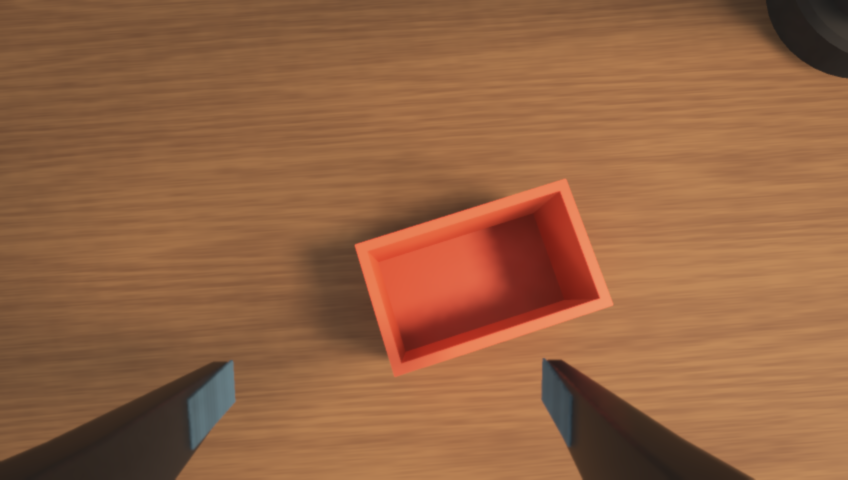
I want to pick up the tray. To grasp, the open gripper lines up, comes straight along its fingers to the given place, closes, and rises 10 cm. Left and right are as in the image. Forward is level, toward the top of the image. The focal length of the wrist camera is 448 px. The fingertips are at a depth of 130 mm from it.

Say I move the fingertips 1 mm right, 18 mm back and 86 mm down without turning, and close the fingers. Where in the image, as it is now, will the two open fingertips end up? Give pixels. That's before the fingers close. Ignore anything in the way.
(309, 391) and (496, 389)

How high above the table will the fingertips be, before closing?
7 mm

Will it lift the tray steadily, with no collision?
No.

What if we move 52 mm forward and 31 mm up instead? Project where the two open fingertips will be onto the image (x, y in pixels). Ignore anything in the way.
(194, 175) and (566, 173)

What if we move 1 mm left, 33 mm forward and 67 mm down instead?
(298, 279) and (496, 278)

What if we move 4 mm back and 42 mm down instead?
(279, 373) and (513, 371)

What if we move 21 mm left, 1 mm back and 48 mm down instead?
(229, 363) and (455, 362)

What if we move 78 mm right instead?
(502, 380) and (808, 378)

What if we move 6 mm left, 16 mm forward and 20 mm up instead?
(181, 326) and (535, 324)

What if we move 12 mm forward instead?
(237, 337) and (540, 336)

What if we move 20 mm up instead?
(201, 394) and (562, 391)
